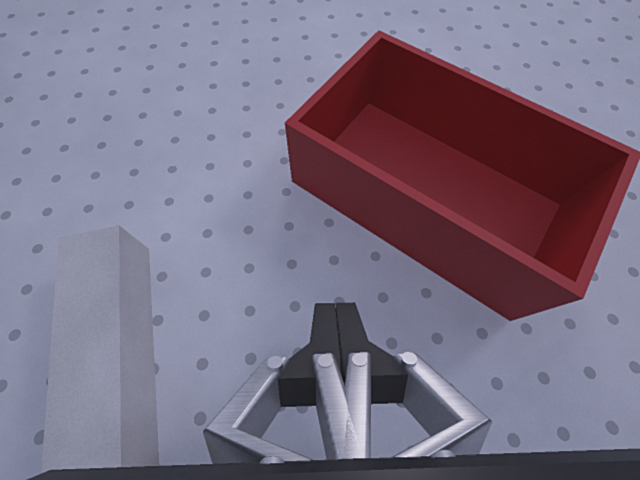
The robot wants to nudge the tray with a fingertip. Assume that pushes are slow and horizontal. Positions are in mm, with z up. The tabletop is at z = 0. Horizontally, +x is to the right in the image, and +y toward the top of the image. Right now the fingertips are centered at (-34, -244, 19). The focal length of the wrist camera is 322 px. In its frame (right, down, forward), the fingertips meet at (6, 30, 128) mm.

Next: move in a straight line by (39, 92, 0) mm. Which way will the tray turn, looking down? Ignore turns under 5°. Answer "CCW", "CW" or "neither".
CW
